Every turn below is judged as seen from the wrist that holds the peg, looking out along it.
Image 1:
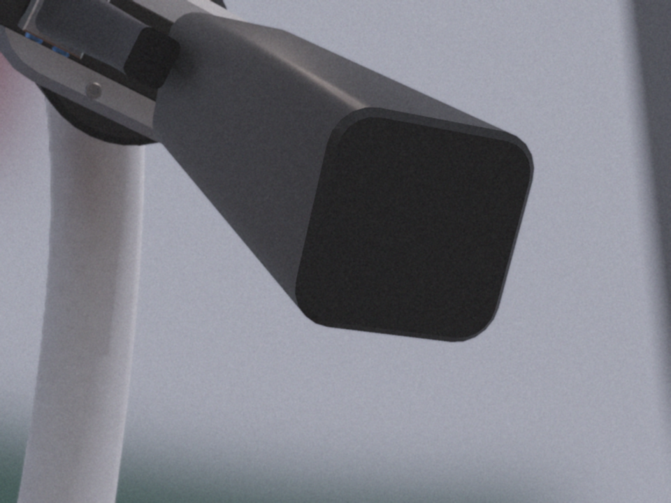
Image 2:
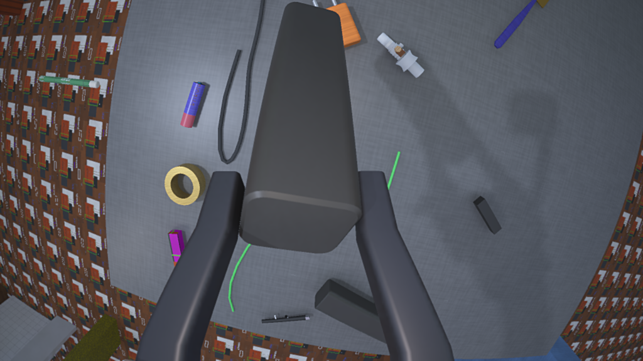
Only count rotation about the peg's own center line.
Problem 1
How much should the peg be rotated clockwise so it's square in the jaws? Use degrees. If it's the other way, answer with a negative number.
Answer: -16
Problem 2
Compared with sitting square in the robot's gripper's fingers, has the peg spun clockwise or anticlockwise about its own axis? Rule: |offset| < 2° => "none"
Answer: clockwise
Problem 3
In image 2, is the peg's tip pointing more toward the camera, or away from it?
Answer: away
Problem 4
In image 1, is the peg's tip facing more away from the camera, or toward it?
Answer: toward
